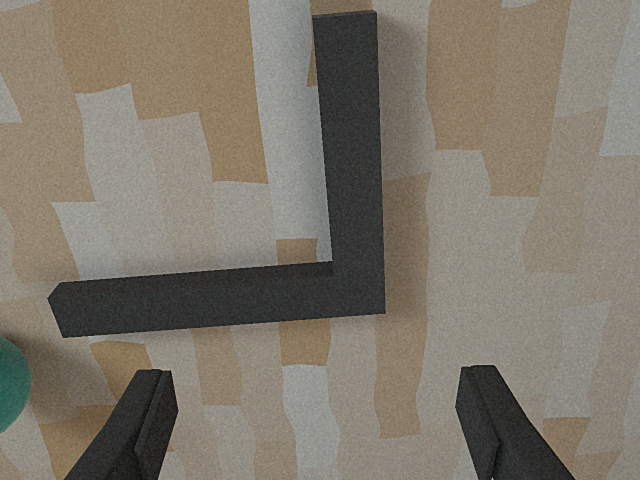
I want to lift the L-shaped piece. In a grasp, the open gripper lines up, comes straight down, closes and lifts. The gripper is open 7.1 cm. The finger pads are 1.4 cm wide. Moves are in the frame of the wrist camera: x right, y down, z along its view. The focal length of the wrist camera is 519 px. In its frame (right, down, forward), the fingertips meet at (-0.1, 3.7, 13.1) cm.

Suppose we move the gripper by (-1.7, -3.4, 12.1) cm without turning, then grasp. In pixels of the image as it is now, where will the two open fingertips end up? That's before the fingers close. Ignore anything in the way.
(209, 246) and (356, 245)

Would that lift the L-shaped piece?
No.

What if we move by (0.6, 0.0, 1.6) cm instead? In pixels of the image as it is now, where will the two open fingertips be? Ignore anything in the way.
(213, 373) and (464, 370)

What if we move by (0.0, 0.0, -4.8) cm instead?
(90, 478) and (538, 472)

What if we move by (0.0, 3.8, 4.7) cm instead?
(213, 462) and (421, 459)

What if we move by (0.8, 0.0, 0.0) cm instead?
(209, 390) and (491, 386)

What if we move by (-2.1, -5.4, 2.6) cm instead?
(130, 186) and (366, 184)

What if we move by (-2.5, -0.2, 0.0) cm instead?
(75, 380) and (357, 377)
